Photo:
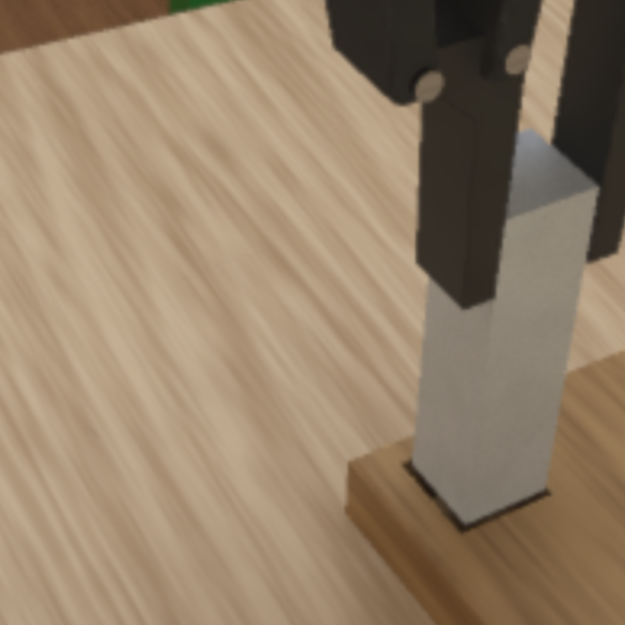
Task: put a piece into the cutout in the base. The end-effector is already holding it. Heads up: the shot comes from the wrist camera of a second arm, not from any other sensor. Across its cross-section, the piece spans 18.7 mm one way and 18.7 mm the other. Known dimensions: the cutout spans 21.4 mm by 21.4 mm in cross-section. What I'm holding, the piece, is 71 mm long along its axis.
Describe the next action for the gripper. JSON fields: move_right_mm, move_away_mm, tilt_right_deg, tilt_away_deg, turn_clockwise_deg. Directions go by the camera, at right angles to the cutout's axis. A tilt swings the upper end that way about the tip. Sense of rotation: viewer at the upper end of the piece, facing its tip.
{"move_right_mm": -0.4, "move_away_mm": -0.4, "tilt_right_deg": 0, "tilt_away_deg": 0, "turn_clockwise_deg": 0}
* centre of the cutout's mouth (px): (475, 478)
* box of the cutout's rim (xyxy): [400, 426, 552, 533]
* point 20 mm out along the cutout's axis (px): (486, 402)
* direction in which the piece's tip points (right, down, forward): [-0.04, 0.66, 0.75]
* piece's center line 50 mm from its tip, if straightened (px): (506, 272)
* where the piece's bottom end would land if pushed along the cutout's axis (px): (478, 477)
